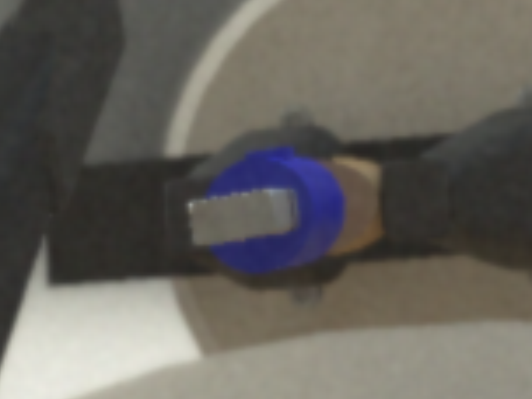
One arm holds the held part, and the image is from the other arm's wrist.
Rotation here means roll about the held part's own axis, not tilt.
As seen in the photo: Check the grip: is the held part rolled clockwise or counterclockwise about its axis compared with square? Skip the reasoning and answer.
Counterclockwise

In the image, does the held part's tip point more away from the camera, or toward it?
Toward

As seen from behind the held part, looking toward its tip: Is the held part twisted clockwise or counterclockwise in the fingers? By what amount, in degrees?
Clockwise, 5°
